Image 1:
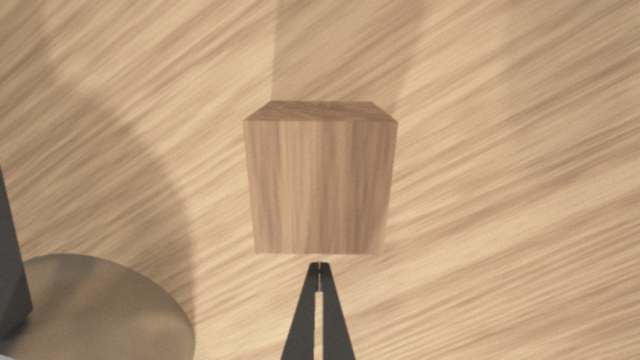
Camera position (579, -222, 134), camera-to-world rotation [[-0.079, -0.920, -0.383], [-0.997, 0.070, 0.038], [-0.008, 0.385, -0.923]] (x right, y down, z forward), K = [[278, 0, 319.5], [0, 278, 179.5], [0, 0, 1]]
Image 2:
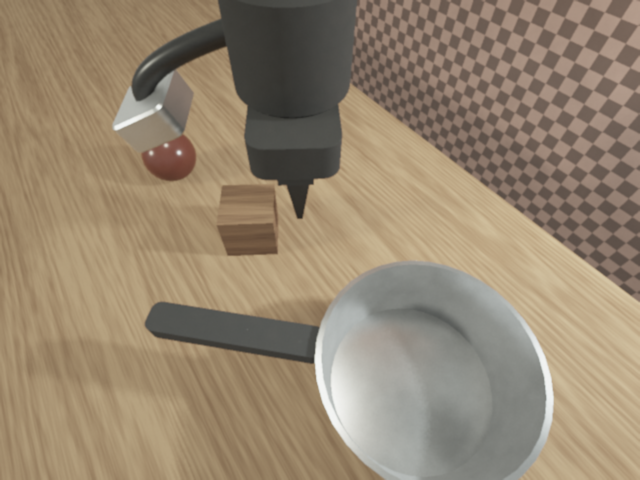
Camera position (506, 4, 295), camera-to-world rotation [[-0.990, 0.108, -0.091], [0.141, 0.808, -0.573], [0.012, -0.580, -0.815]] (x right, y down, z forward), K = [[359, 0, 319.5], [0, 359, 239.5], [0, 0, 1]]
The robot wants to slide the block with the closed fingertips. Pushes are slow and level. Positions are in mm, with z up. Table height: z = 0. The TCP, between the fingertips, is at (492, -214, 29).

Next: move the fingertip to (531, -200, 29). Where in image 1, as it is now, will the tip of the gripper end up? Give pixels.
(280, 193)

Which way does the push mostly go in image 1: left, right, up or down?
up

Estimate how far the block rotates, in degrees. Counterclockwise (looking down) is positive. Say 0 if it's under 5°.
-22

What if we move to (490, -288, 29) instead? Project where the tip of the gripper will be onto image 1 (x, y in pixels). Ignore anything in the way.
(479, 260)

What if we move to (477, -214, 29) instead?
(321, 289)

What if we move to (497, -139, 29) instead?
(161, 266)

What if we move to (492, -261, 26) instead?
(420, 256)

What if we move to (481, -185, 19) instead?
(267, 272)

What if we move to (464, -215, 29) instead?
(325, 309)
